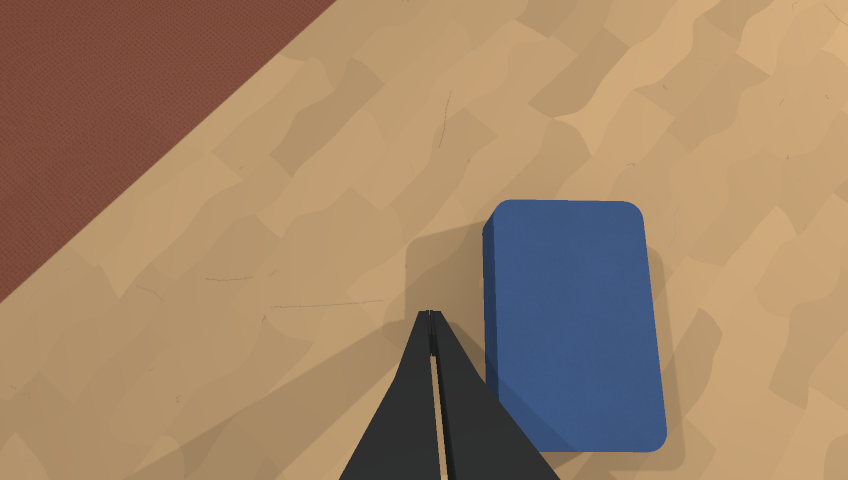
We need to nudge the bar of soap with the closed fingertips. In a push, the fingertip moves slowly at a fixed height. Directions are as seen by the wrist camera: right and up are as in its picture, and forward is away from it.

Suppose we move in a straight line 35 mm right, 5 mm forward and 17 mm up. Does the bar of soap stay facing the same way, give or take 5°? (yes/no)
no
